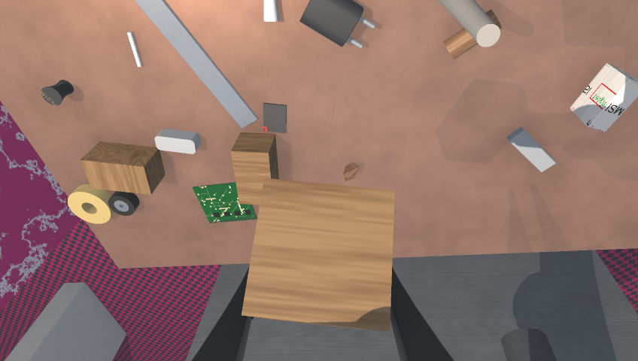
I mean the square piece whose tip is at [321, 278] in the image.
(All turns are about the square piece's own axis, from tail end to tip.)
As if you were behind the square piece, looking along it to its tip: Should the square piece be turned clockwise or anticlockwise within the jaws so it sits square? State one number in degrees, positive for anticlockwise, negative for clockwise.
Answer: 7

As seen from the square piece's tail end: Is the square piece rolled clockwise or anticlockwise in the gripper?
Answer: Clockwise

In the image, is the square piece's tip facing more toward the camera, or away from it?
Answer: Away

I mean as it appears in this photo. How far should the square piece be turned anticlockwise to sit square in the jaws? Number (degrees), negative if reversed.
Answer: 7
